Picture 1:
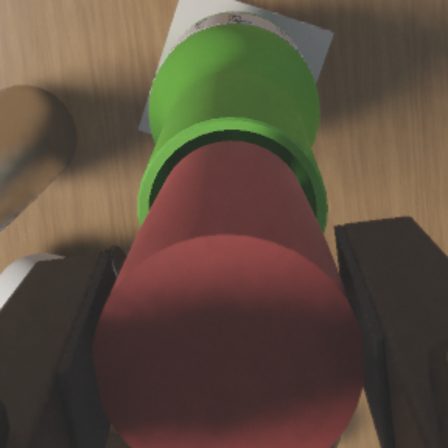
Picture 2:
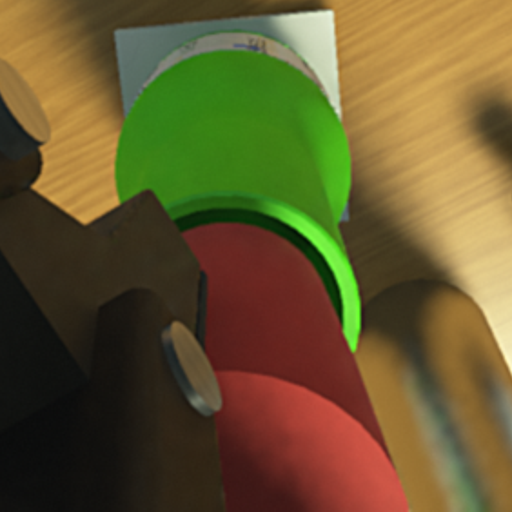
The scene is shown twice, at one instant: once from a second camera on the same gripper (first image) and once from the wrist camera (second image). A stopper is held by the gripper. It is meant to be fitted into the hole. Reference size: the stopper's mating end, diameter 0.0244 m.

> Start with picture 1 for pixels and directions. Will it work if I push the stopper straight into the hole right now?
Yes. It's lined up and straight, so slide it straight in.
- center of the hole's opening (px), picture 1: [232, 211]
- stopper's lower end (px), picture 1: [232, 212]
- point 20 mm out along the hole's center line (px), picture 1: [230, 284]
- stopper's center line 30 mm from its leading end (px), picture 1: [228, 340]
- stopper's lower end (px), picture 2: [228, 319]
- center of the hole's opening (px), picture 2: [227, 318]
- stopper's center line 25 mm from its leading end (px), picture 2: [224, 465]
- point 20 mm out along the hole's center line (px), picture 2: [224, 425]
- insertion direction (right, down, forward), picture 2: [0.03, -0.18, 0.98]
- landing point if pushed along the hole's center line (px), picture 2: [228, 318]
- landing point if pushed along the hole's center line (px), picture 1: [232, 211]
